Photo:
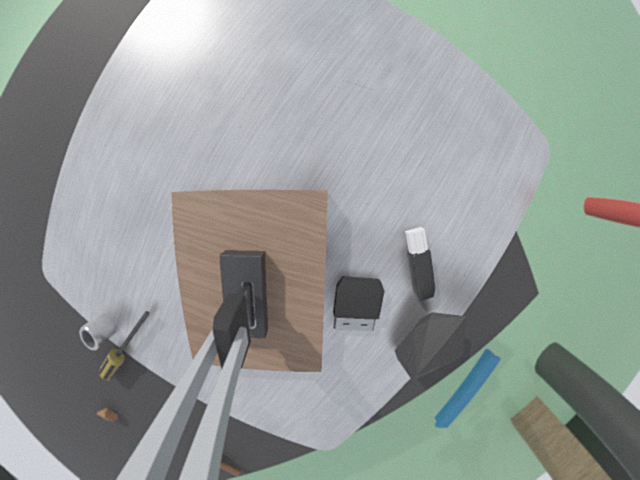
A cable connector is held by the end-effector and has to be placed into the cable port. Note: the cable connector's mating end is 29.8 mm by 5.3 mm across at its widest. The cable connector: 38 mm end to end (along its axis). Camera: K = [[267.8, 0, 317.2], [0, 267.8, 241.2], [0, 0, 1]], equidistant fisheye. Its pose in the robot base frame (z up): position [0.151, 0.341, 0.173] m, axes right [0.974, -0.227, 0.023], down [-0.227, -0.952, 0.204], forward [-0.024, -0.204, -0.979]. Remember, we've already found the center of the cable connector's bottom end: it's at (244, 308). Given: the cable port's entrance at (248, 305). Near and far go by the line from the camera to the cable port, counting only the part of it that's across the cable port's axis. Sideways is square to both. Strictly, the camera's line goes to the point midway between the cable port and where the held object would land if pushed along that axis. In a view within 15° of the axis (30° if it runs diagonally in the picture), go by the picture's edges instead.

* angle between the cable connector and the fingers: 0.0°

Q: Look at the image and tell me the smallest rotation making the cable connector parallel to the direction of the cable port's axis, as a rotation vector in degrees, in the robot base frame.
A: [-6, 3, 0]
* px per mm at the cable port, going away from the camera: 1.5
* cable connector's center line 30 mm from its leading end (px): (229, 341)
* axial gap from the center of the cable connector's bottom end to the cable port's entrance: 5 mm
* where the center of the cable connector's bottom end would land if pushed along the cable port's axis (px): (246, 305)
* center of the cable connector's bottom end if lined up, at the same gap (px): (247, 308)

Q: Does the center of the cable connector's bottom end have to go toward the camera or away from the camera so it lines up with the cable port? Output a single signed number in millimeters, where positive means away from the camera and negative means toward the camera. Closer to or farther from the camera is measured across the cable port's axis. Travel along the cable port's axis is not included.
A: -1
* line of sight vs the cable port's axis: 28.7°

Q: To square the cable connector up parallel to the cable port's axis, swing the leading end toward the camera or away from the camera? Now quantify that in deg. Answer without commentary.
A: away, 6.7°

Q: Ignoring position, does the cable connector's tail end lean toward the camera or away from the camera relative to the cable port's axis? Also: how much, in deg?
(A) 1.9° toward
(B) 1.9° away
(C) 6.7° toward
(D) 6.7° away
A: D

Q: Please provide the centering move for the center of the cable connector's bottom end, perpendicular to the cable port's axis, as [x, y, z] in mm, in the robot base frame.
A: [1.7, -0.4, 0.0]
